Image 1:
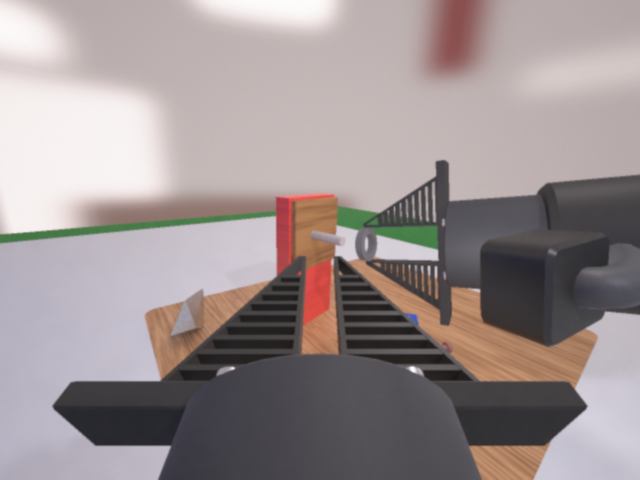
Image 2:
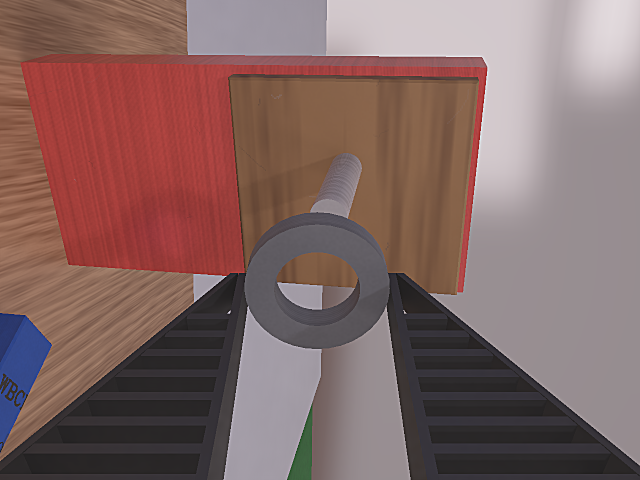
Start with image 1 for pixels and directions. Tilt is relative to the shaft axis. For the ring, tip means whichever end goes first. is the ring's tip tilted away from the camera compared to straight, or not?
yes
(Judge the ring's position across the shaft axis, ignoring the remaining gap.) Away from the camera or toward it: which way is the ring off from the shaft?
away
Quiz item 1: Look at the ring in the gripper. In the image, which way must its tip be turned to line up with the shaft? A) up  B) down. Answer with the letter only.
A
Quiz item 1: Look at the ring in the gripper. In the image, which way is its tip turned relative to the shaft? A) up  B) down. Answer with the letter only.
B
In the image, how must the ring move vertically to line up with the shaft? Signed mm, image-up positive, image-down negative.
-2 mm
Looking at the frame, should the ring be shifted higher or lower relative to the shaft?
Lower
